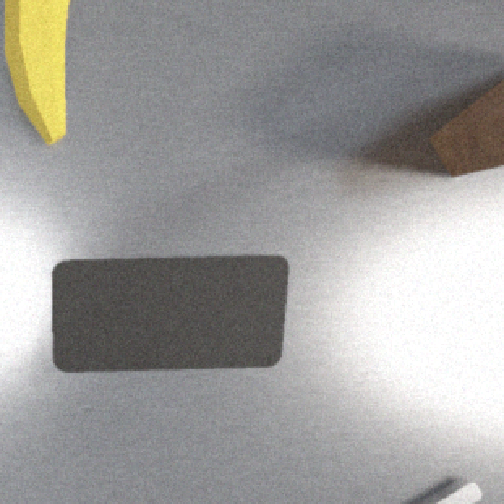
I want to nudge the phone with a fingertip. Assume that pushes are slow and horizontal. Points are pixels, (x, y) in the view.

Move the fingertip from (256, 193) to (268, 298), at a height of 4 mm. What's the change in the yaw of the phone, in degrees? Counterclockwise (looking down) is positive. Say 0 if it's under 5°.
-19
